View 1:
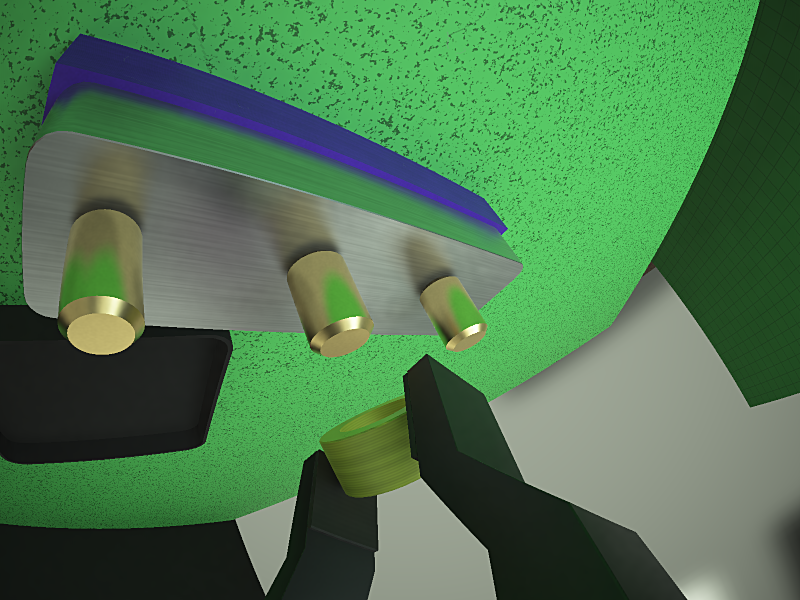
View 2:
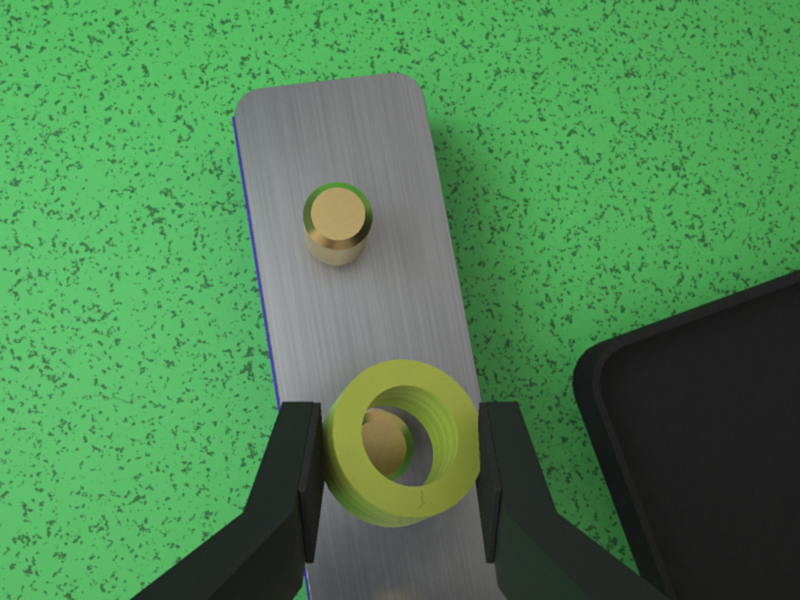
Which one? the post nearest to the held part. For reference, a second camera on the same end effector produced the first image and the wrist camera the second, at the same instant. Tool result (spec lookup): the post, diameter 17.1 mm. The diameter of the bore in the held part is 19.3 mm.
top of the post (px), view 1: (345, 343)
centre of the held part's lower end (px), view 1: (377, 413)
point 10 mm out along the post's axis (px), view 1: (360, 378)
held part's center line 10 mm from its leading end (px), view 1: (395, 451)
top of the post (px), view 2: (378, 448)
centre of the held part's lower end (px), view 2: (389, 451)
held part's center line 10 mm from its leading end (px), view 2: (404, 439)
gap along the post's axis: 19.2 mm
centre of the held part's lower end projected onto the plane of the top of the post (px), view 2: (381, 442)
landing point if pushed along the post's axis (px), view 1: (347, 345)

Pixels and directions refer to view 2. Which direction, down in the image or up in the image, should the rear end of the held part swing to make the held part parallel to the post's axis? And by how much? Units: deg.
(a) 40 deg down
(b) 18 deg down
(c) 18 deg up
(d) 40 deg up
b

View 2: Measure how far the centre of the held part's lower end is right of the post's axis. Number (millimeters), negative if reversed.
0.5

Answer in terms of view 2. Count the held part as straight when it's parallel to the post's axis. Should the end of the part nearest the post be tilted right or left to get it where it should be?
right

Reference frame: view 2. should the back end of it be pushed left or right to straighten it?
left

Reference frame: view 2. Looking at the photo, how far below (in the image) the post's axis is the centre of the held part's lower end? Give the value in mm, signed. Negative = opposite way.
-1.2

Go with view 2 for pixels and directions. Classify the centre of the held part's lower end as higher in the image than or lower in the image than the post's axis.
higher

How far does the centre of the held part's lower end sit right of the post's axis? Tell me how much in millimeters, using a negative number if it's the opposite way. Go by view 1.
0.3
